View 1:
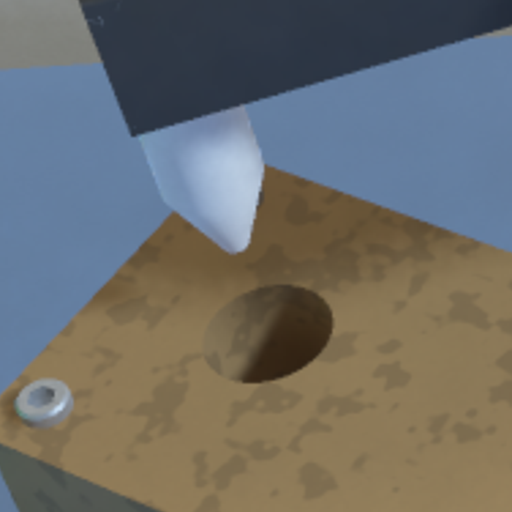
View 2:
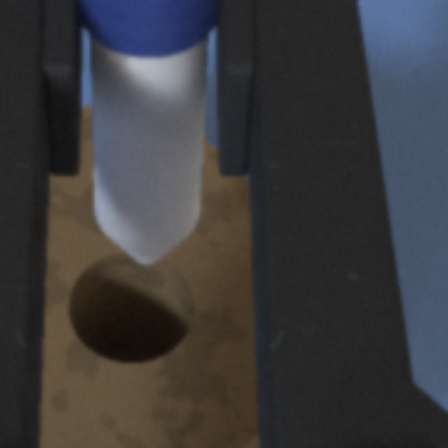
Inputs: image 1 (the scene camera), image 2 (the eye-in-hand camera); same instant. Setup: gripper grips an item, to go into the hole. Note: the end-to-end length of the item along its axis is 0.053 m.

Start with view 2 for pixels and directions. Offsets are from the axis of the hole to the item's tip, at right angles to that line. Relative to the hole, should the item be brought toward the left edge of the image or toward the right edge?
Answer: It should be brought toward the left edge.
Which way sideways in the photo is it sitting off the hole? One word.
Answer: right
